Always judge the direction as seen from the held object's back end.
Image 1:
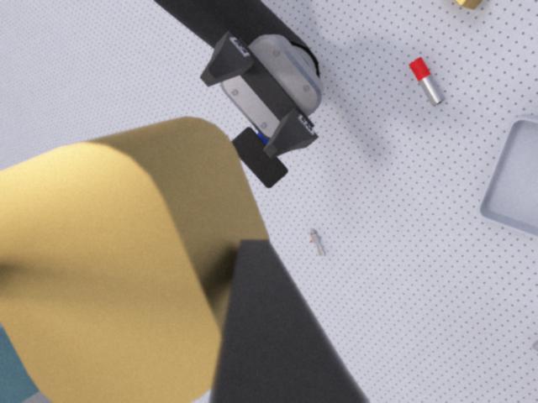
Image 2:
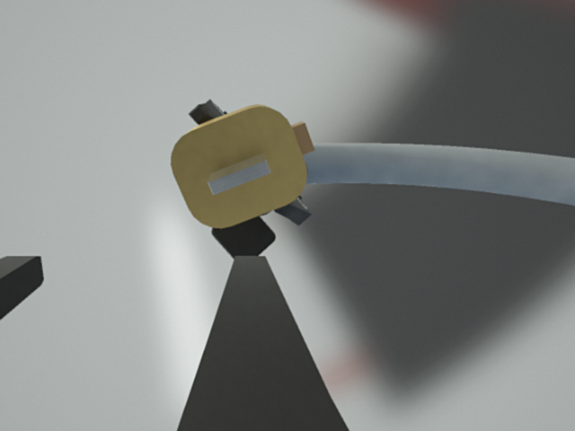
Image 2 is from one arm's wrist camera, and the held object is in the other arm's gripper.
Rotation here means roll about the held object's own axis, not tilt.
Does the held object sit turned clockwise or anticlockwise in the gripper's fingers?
anticlockwise
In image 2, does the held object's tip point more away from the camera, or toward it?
toward
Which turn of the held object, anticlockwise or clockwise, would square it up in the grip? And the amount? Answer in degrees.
clockwise, 21°
